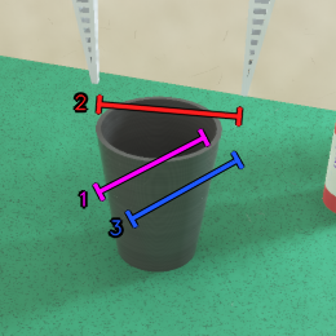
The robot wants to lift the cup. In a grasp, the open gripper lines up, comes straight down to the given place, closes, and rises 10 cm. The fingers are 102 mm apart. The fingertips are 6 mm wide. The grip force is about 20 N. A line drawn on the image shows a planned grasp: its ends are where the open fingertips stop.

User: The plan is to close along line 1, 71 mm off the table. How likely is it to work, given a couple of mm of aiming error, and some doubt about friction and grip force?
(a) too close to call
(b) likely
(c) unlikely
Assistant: b
